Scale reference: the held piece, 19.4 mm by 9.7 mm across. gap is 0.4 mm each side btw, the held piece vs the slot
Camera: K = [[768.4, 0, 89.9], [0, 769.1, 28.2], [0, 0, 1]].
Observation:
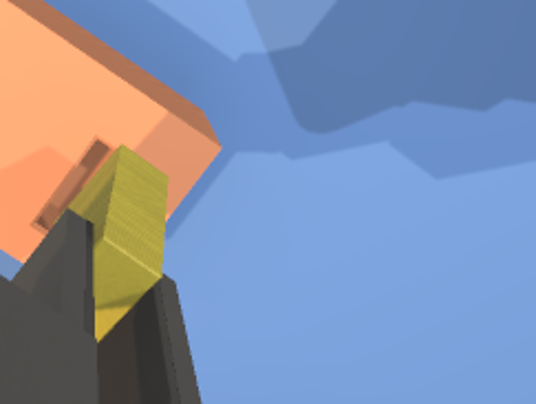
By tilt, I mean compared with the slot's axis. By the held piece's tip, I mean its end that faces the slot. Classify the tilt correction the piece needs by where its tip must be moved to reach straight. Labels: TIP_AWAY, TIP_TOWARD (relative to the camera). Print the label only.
TIP_AWAY
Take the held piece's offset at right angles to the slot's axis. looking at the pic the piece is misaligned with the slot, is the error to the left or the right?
to the right
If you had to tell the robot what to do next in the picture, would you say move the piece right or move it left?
I'd say move it left.
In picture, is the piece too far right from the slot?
Yes
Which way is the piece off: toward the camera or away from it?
Toward the camera, 5.5 mm.
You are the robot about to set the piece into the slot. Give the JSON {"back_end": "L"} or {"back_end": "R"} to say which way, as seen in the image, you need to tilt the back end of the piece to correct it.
{"back_end": "R"}
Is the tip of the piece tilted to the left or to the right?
The tip is tilted to the right.
